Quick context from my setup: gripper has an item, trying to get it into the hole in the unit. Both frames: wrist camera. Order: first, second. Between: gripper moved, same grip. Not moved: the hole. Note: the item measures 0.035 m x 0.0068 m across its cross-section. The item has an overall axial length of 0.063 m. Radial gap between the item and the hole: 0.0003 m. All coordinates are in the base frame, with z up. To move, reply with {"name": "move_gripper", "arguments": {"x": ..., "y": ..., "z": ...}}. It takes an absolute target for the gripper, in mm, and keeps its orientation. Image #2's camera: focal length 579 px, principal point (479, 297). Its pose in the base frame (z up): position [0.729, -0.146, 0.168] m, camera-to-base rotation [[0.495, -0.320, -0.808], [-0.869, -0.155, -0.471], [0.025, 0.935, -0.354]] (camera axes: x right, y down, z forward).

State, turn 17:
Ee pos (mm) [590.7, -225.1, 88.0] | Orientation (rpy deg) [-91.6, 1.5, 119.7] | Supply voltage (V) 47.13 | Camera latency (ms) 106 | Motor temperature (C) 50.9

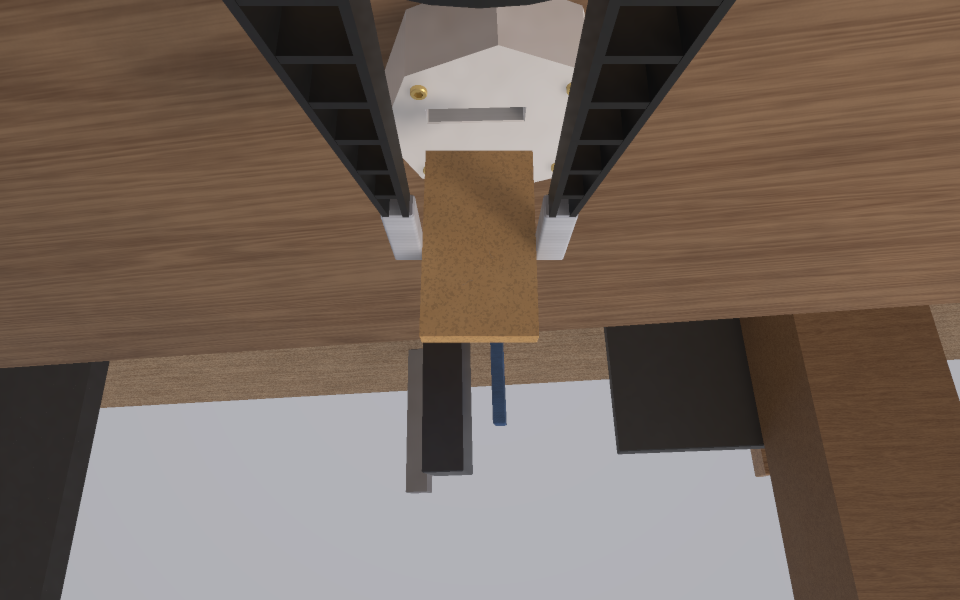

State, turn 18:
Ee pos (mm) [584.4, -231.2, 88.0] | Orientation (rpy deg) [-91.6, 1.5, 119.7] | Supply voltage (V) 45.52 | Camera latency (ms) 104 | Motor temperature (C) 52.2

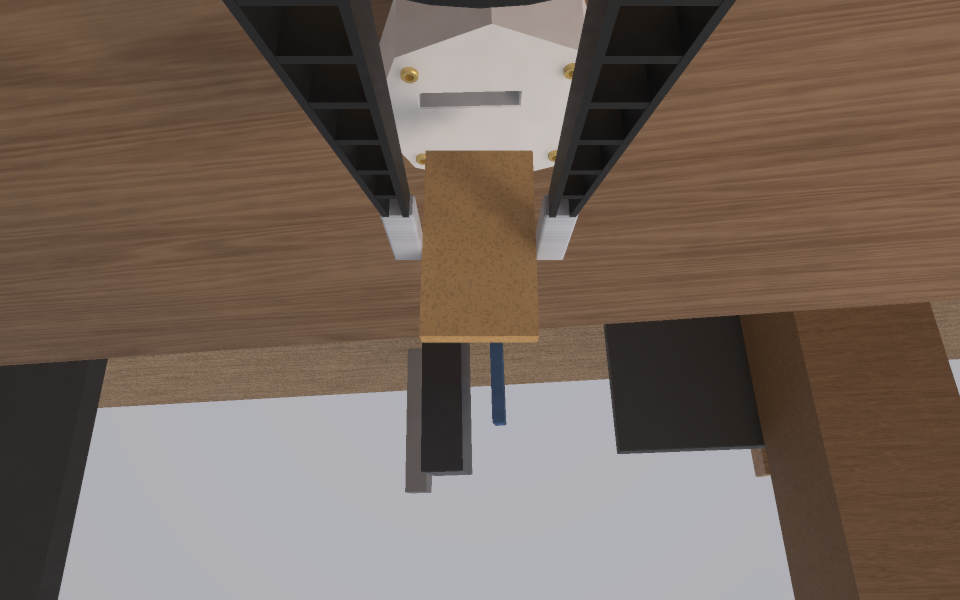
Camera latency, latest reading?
104 ms
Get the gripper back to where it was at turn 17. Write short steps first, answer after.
Now at [584.4, -231.2, 88.0]
Move by [6.3, 6.1, 0.0]
x: 584.4 + 6.3 = 590.7
y: -231.2 + 6.1 = -225.1
z: 88.0 + 0.0 = 88.0
Answer: {"name": "move_gripper", "arguments": {"x": 590.7, "y": -225.1, "z": 88.0}}
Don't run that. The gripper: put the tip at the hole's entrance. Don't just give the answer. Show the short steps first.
Now at [584.4, -231.2, 88.0]
Move by [-4.4, 0.7, -25.7]
x: 584.4 - 4.4 = 580.0
y: -231.2 + 0.7 = -230.5
z: 88.0 - 25.7 = 62.3
Answer: {"name": "move_gripper", "arguments": {"x": 580.0, "y": -230.5, "z": 62.3}}
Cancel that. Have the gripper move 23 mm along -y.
{"name": "move_gripper", "arguments": {"x": 584.4, "y": -254.2, "z": 88.0}}
